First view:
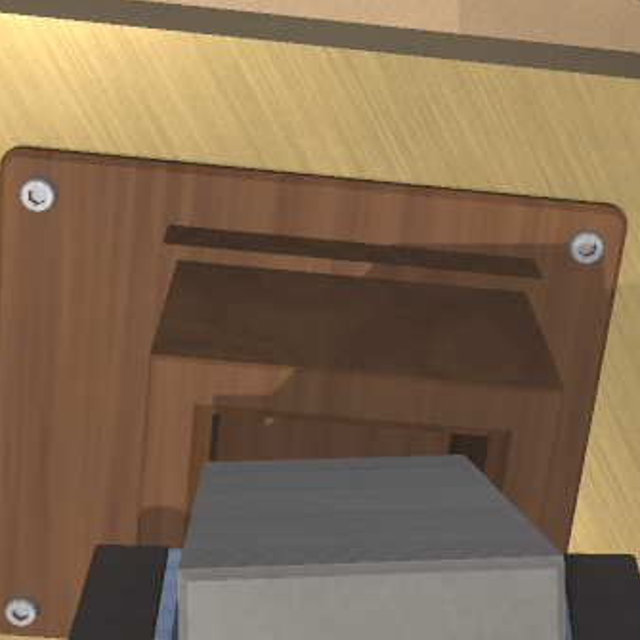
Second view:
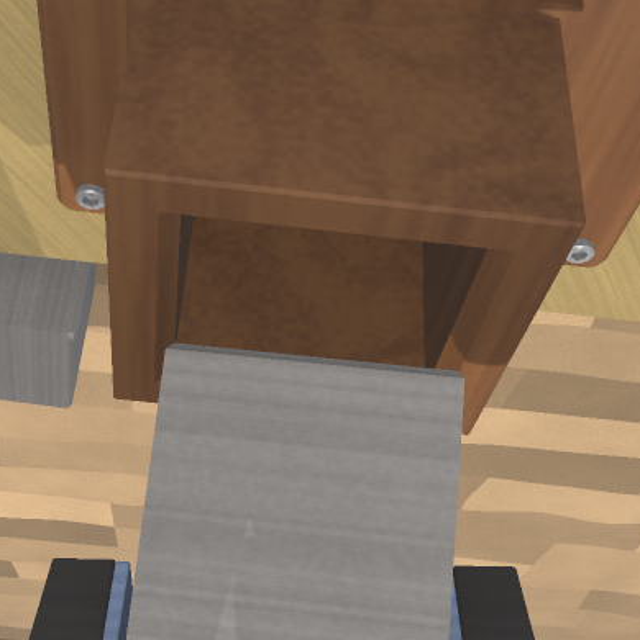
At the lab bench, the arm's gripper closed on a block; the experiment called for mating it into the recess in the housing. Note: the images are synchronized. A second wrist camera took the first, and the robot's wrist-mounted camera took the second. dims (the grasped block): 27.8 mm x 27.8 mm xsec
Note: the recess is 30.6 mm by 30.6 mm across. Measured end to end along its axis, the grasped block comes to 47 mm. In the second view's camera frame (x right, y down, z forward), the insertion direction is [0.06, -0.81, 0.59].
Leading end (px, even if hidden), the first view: (336, 588)
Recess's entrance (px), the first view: (337, 555)
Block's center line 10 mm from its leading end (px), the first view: (342, 615)
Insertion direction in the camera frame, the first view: [-0.03, -0.30, 0.95]
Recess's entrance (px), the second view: (315, 325)
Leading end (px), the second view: (315, 378)
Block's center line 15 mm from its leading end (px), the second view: (300, 524)
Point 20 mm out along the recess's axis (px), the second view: (306, 499)
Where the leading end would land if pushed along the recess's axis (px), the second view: (317, 326)
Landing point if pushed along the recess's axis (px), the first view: (335, 554)
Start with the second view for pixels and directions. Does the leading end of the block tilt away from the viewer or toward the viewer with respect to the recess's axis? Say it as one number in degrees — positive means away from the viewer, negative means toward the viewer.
-21
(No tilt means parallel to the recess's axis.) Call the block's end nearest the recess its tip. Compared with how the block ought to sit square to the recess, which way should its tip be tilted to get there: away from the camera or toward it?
Away from the camera
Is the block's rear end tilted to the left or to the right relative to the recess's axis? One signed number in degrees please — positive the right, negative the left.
-3
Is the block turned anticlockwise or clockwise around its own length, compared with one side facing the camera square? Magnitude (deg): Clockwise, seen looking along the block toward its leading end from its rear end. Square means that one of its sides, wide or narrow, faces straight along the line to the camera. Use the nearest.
1 degree anticlockwise
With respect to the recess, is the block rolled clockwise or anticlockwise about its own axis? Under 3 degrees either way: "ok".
Anticlockwise
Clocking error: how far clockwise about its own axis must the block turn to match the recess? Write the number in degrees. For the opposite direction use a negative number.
6
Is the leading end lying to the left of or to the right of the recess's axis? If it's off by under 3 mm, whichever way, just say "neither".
neither
